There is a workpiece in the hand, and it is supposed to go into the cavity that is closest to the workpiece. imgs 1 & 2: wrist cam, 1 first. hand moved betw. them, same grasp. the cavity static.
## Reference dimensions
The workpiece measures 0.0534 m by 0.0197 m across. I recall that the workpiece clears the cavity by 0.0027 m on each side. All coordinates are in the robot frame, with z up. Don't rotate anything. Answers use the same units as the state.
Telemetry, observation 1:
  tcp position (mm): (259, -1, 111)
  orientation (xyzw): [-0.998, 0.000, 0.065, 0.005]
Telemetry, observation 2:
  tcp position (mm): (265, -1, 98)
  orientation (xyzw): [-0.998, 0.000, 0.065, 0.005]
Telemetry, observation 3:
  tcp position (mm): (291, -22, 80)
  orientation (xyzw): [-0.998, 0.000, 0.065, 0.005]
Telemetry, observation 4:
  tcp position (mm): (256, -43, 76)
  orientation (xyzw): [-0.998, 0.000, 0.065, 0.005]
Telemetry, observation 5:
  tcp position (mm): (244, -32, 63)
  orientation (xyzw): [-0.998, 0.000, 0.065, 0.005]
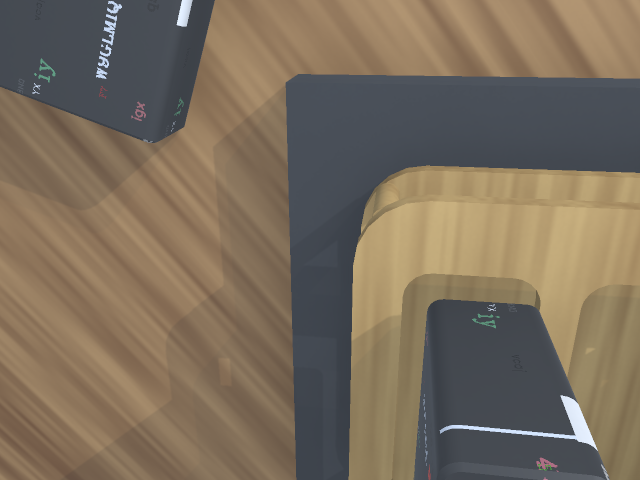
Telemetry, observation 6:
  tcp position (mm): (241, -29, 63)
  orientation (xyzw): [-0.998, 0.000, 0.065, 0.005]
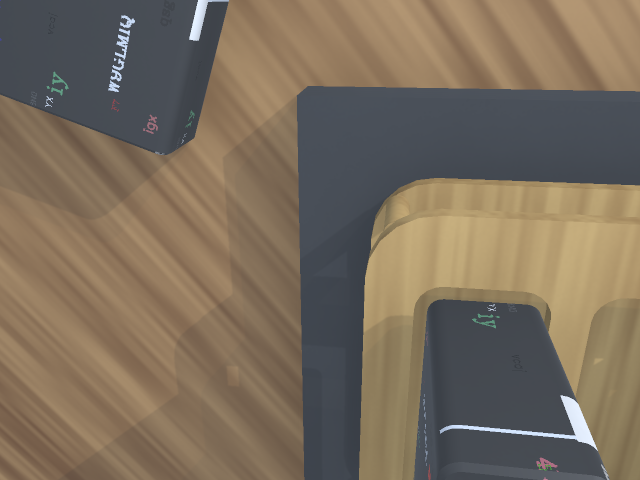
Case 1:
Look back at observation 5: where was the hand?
(244, -32, 63)

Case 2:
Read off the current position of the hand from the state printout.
(241, -29, 63)
